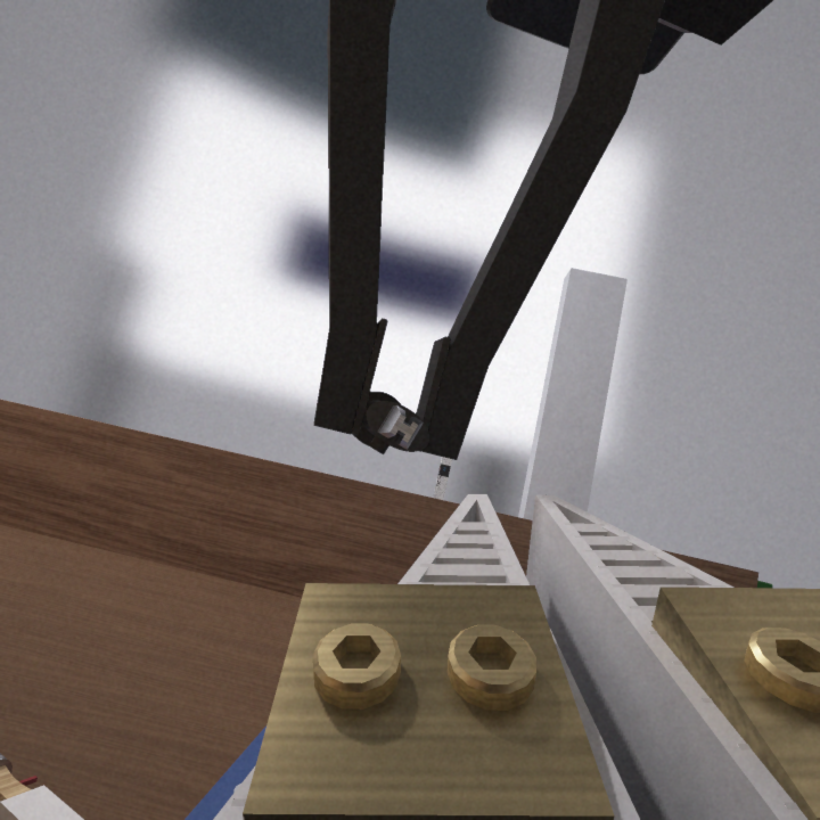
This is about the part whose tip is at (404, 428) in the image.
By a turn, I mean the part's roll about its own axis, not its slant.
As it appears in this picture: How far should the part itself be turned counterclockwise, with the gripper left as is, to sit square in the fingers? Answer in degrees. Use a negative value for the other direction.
17
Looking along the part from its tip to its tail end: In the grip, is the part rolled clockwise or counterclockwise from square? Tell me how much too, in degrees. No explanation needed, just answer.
clockwise, 17°
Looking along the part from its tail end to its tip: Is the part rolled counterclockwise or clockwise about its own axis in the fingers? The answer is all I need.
counterclockwise
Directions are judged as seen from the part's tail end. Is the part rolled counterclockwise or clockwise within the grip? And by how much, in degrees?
counterclockwise, 17°
